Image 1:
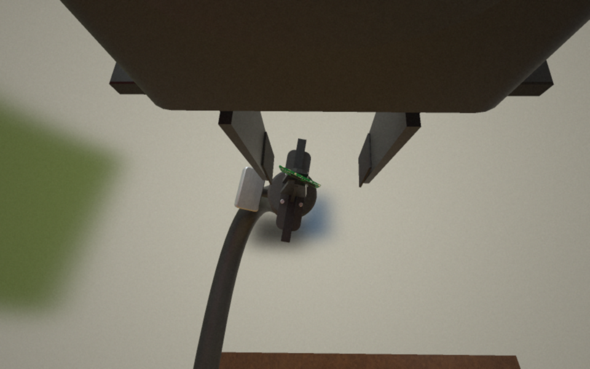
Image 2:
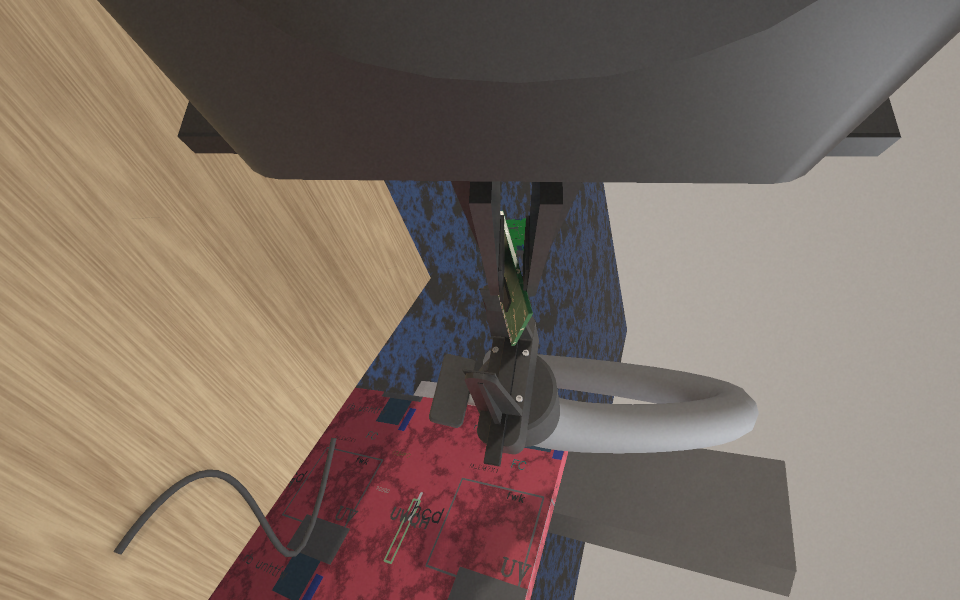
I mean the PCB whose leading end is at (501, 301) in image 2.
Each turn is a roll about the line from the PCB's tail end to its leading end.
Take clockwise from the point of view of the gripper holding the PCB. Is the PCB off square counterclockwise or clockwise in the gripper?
Counterclockwise
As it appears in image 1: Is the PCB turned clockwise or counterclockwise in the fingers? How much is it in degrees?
Clockwise, 16°
